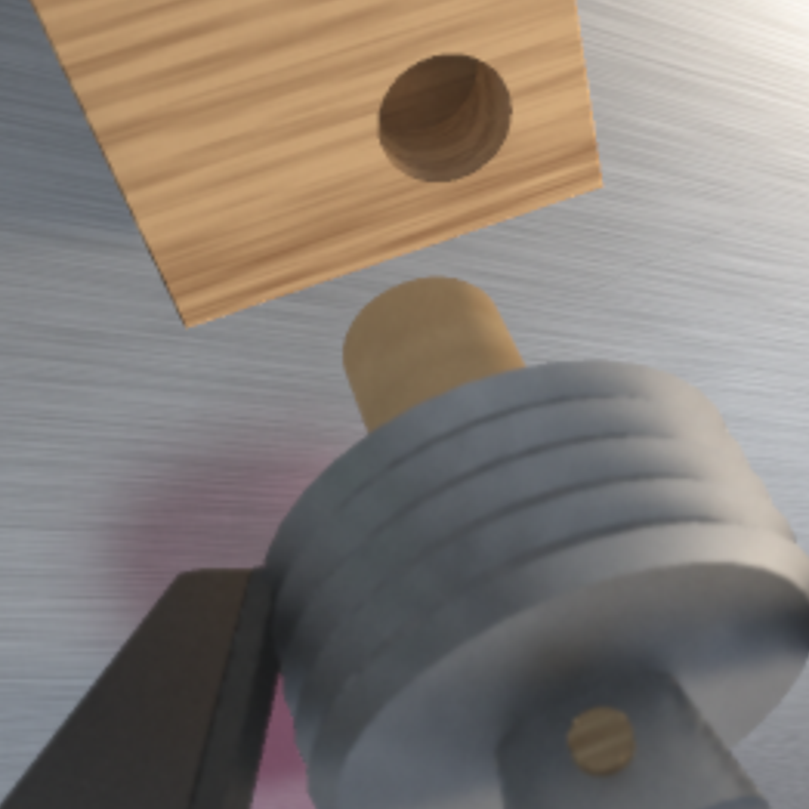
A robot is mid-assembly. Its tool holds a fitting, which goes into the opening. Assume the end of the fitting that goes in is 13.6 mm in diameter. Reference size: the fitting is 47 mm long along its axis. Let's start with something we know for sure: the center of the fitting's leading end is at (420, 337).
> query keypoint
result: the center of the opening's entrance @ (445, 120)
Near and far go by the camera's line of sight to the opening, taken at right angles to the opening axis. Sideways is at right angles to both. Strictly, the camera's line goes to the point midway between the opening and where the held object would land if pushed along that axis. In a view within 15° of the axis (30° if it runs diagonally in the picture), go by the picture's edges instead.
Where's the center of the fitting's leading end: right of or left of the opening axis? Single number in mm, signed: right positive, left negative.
-11

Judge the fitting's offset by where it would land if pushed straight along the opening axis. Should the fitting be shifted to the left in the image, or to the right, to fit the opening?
It should be shifted to the right.

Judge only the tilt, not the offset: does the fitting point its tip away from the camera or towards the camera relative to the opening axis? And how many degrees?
towards, 7 degrees

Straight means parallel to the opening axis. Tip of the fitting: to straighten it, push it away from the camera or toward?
Away

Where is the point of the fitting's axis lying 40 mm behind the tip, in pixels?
(601, 757)

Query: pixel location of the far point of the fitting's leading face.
(448, 381)

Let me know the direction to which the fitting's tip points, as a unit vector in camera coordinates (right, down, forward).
[-0.36, -0.69, 0.62]
